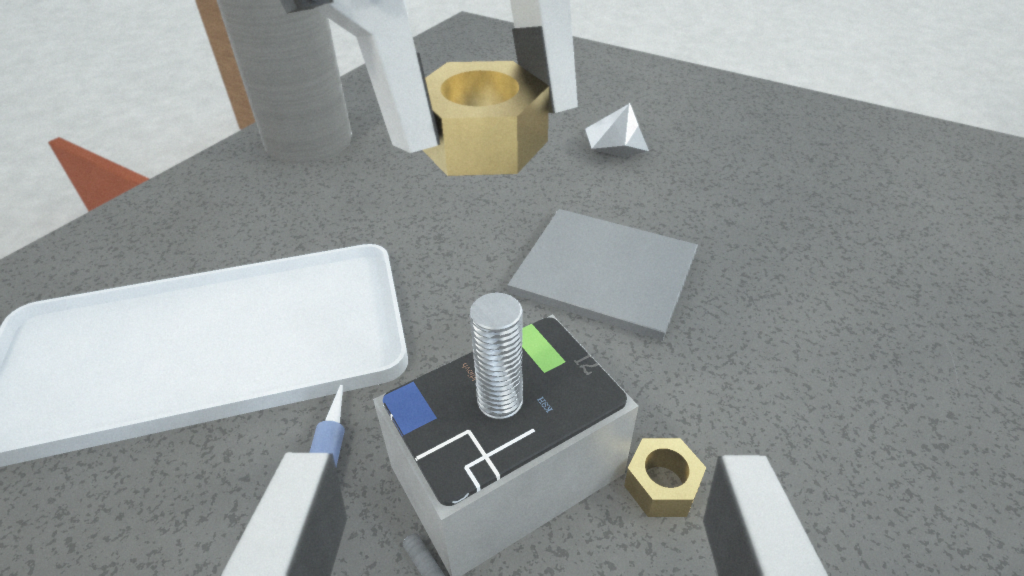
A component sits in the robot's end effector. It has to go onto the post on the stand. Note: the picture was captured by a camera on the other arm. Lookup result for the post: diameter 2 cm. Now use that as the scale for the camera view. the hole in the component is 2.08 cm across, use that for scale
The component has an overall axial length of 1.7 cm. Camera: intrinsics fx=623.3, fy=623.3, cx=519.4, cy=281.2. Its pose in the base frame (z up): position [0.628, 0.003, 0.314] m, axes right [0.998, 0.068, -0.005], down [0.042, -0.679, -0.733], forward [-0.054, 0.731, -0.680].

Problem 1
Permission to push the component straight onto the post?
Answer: No. Move the component 1.7 mm right and 6.5 mm to the far side. Then slide it straight on.
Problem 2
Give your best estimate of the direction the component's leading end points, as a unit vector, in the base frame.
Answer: [0.00, 0.01, -1.00]
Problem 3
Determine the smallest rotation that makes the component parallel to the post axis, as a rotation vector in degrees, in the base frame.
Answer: [0, 0, 0]
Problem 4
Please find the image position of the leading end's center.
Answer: x=482, y=143
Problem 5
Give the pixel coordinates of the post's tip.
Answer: x=495, y=309
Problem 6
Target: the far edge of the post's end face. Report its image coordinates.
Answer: x=495, y=292
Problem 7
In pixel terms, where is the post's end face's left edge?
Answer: x=471, y=310
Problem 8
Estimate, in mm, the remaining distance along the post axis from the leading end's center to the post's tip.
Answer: 73.5 mm
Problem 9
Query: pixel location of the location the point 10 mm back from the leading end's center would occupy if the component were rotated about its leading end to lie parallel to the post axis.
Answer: x=481, y=111
